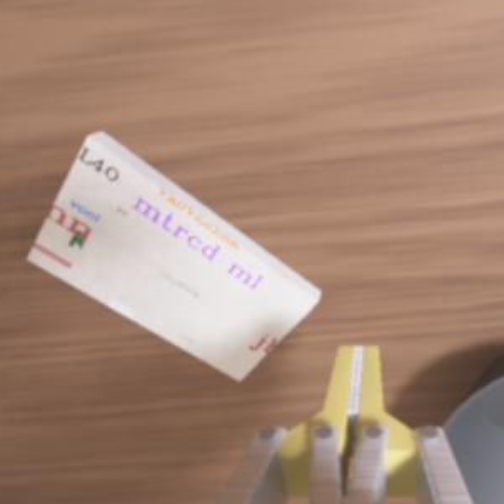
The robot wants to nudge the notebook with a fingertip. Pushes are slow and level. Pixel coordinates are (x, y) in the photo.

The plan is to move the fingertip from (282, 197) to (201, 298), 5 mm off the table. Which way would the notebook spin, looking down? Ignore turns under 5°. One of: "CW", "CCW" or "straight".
CW
